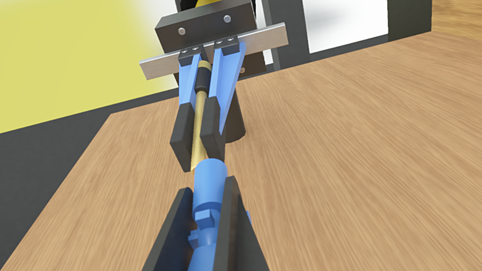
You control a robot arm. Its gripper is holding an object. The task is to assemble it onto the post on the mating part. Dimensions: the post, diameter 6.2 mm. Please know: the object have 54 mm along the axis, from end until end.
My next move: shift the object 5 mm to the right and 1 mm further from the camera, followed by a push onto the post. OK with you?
Not yet. That move goes the wrong way. Shift the object 5 mm to the left and 1 mm further from the camera. Then push it straight on.
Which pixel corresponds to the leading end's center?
(211, 170)
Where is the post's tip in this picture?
(198, 171)
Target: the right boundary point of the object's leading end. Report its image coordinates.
(227, 170)
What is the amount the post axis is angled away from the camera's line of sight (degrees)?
41 deg
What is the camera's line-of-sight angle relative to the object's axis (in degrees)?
40 deg
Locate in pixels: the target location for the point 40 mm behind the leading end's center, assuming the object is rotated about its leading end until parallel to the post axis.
(211, 254)
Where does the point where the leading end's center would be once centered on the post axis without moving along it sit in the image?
(198, 171)
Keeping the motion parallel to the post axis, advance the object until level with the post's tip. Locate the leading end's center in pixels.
(211, 170)
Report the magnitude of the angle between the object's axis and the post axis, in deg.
0 deg
